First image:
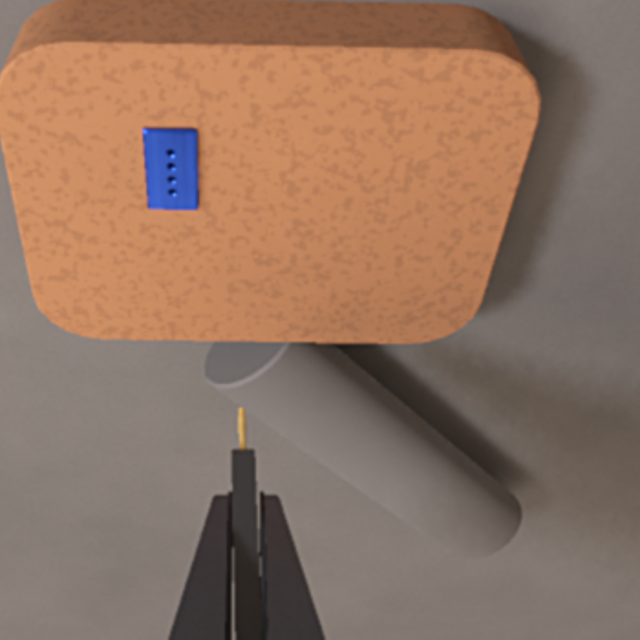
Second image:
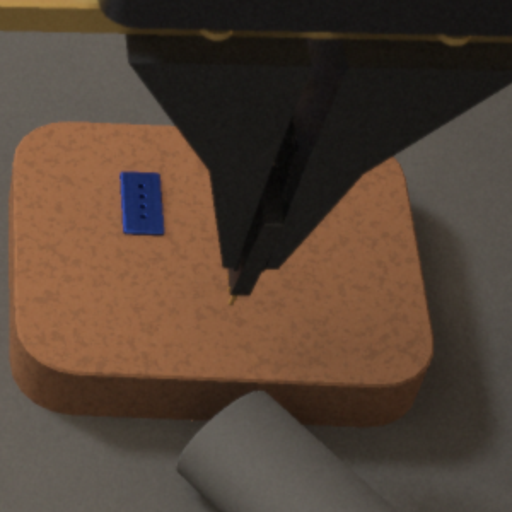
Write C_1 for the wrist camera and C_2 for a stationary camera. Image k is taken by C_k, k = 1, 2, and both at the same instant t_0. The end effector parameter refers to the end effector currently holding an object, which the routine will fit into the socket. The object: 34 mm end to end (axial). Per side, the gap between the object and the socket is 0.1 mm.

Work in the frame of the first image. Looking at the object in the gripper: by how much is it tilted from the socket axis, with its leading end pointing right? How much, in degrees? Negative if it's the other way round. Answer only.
-2
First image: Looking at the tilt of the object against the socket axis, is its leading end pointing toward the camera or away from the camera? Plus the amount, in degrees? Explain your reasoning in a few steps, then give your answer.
Leading end at [242, 418]
20 mm back along its center line: [245, 558]
If it were straight, that would be at [242, 547]
The difference has a component of 13.7 px away from the camera
At about 3.43 px/mm, that's 13.7 / 3.43 = 4.0 mm
Its rear end leans asin(4.0 / 20) = 12° that way, so its leading end points toward the camera
So: Toward, 12 deg
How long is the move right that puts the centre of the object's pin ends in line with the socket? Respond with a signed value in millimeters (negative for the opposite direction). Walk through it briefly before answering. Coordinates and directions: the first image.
Leading end at [242, 418], socket at [171, 173]
Gap along the axis ≈ 19.1 mm
Pushed straight in, it lands at [241, 323]
Its miss has a component of 76.5 px right
Scale that way ≈ 6.12 px/mm
Offset = 76.5 / 6.12 = 12.5 mm
So: -12.5
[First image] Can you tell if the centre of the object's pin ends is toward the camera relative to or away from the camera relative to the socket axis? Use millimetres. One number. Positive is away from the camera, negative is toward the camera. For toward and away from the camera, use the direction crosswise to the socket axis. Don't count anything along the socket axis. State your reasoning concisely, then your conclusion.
The first image: leading end at [242, 418], socket at [171, 173]
The second image: leading end at [229, 283], socket at [142, 200]
Let g be the gap along the axis, d the offset away from the first image's camera, and s the offset to the right in the first image
s ≈ 12.5 mm
In the first image it looks 37.3 mm out along the axis: 0.64 g + 0.76 d - 0.06 s = 37.3
In the second image it looks -11.5 mm out along the axis: 0.65 g - 0.75 d + 0.13 s = -11.5
Solving: g = 19.1 mm, d = 34.0 mm
So: 34.0
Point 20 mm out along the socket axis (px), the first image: [160, 271]
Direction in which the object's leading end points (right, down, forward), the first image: [-0.02, -0.76, 0.65]
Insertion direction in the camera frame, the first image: [0.00, -0.61, 0.79]
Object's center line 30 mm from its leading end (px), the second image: [266, 205]
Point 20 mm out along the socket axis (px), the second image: [156, 133]
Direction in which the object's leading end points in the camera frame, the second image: [-0.05, 0.46, 0.88]
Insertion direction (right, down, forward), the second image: [-0.03, 0.63, 0.77]
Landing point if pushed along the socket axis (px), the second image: [213, 346]
